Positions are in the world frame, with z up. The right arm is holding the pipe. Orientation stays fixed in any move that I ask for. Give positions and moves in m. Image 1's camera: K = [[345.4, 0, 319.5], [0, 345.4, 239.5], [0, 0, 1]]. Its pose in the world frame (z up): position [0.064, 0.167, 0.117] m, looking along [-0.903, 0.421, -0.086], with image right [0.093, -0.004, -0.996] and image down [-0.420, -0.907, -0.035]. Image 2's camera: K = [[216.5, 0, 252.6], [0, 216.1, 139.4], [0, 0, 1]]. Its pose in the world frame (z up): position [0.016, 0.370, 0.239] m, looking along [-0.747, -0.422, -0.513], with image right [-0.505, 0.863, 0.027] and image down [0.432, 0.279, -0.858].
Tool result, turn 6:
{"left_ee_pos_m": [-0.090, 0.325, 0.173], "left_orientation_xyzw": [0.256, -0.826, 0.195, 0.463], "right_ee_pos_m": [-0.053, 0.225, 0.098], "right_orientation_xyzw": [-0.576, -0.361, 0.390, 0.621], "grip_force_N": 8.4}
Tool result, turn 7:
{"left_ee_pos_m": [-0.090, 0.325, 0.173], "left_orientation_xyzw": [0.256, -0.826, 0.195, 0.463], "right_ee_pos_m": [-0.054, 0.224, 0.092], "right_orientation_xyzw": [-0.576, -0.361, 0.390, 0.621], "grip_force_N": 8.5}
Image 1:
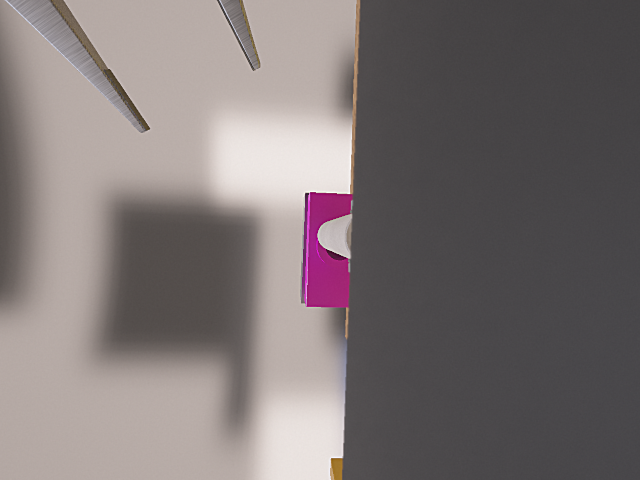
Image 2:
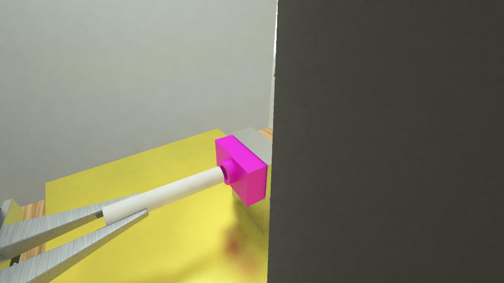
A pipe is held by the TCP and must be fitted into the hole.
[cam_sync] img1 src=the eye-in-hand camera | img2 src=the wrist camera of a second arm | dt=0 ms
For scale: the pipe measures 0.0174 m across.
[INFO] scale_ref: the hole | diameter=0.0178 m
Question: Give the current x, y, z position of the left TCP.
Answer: [-0.090, 0.325, 0.173]

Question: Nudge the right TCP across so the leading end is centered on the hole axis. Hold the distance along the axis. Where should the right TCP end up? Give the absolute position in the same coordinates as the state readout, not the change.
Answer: [-0.057, 0.218, 0.086]

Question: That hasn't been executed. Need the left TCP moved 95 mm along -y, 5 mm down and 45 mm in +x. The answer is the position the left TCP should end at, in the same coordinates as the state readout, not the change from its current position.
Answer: [-0.045, 0.230, 0.168]

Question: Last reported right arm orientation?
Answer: [-0.576, -0.361, 0.390, 0.621]
